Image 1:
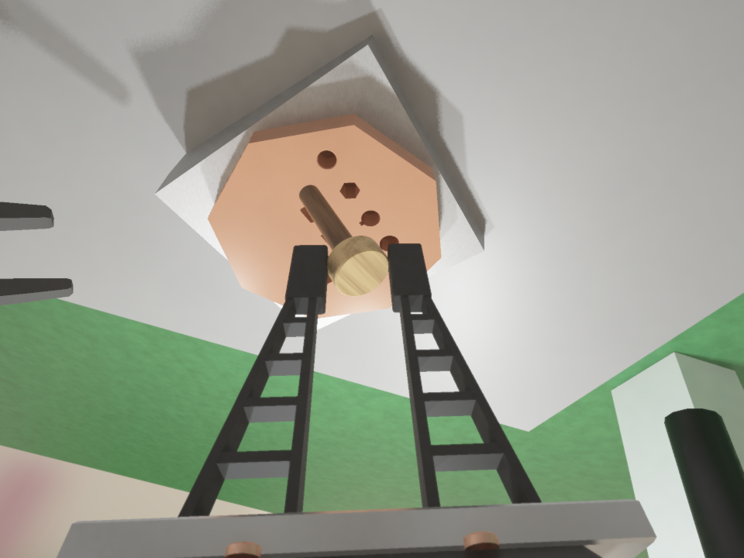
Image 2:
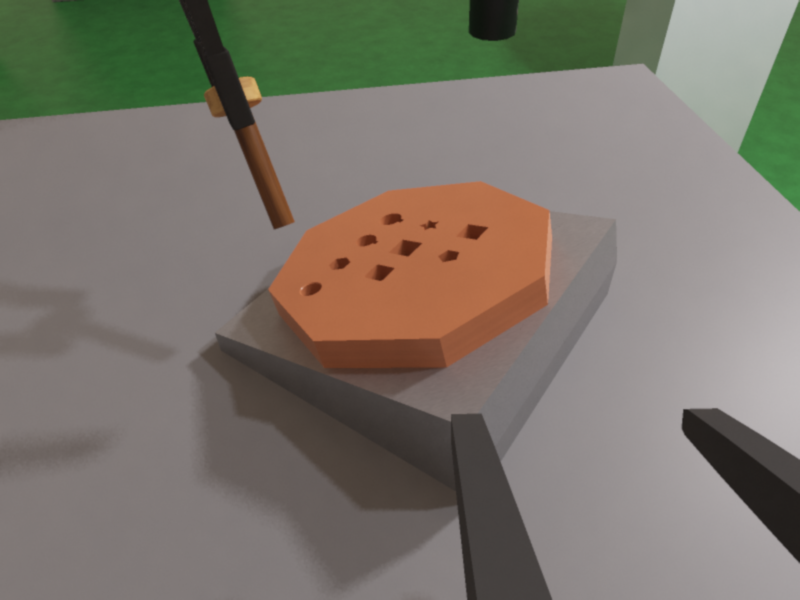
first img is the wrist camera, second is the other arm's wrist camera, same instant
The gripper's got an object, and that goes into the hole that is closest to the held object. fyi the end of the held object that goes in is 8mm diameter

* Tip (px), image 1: [309, 194]
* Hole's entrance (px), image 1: [326, 159]
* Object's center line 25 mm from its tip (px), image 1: [332, 229]
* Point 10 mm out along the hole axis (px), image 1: [325, 170]
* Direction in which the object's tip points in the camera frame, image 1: [-0.42, -0.60, 0.68]
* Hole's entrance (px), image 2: [310, 288]
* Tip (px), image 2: [284, 225]
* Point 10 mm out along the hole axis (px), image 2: [302, 268]
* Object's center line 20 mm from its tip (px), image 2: [262, 171]
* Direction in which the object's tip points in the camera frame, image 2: [0.33, 0.92, 0.21]
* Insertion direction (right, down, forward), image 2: [0.22, 0.79, 0.57]
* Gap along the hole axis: 31.7 mm
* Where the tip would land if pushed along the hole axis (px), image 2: [311, 296]
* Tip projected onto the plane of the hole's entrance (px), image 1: [314, 157]

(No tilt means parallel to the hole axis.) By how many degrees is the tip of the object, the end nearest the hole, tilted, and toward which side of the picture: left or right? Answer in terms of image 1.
22° to the left

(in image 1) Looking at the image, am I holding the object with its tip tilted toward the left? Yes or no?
Yes

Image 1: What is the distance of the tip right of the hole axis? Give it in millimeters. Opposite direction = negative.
-5.3
